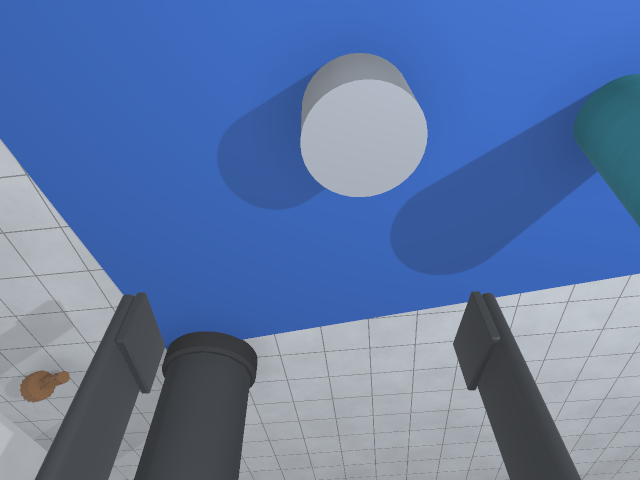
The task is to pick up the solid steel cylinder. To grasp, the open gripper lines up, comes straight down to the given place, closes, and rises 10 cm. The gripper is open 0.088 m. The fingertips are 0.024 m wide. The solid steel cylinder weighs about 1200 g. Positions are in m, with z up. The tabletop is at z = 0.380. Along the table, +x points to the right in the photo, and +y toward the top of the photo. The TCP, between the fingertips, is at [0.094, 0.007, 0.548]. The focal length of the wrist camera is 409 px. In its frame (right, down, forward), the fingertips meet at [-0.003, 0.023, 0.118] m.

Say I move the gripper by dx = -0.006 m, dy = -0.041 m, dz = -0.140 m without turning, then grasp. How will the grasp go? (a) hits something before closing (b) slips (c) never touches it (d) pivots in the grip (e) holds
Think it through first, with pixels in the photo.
Open fingertips: [229, 184] and [371, 184]
Their height above the table: 0.027 m
Way in: a finger hits the solid steel cylinder at [376, 194].
Answer: a

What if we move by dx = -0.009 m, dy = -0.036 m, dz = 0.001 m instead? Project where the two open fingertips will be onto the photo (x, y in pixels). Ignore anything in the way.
[155, 390] and [412, 387]

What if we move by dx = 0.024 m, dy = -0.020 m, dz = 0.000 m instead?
[249, 359] and [522, 357]

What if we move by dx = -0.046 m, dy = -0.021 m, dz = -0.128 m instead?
[150, 166] and [307, 166]

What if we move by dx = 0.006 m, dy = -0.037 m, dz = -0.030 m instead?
[217, 322] and [435, 320]
